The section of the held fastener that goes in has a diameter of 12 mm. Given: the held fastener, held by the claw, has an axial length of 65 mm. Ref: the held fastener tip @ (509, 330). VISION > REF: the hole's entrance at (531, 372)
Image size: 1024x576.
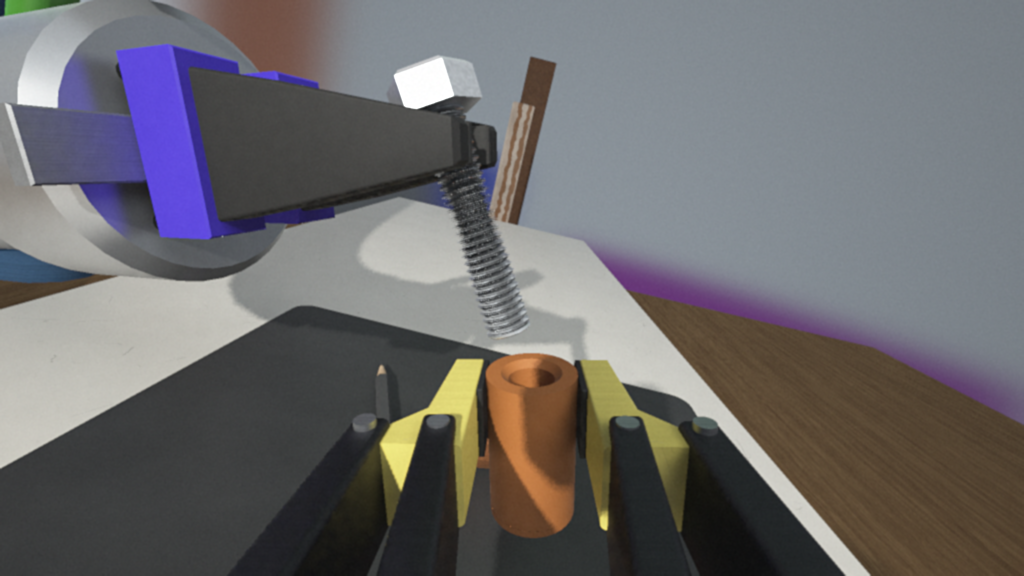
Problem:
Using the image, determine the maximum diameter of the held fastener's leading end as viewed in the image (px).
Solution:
44
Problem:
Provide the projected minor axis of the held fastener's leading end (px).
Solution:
12
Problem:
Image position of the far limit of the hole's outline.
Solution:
(530, 361)
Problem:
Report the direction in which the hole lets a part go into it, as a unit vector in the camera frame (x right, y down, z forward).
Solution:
[0.02, 0.96, 0.27]
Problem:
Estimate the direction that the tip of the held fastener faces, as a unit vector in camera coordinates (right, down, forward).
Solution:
[0.29, 0.94, 0.18]
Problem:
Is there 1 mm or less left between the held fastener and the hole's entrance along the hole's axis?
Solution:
no
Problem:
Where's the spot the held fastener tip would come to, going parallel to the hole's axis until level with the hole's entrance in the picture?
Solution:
(510, 370)
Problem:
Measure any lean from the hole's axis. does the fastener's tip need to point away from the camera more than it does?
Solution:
yes
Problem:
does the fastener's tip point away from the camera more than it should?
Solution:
no
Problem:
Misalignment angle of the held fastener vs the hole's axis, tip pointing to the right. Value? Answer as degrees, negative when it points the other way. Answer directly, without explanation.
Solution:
16
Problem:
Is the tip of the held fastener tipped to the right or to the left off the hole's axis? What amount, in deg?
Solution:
16° right
